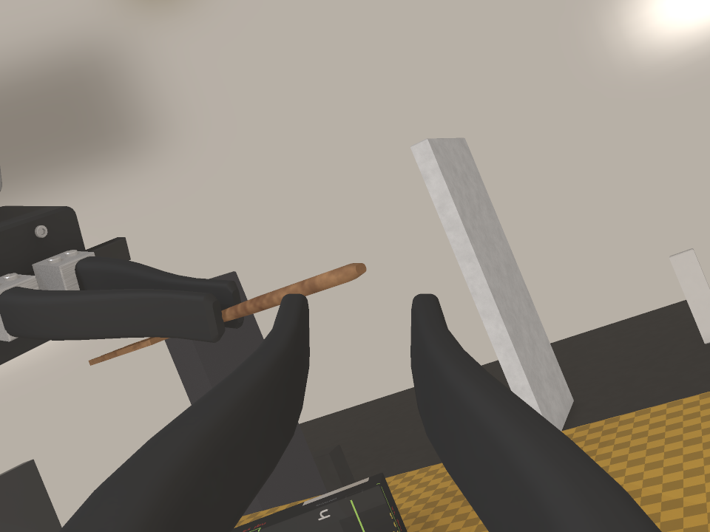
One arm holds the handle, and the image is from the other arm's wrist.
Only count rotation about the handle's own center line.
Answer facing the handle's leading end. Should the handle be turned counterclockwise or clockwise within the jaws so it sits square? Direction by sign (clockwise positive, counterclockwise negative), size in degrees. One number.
-7
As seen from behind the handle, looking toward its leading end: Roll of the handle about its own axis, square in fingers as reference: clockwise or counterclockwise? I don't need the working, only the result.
Counterclockwise
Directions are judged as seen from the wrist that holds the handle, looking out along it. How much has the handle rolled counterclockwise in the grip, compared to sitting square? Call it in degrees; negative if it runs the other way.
7
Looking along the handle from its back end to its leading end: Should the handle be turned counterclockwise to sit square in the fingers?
No
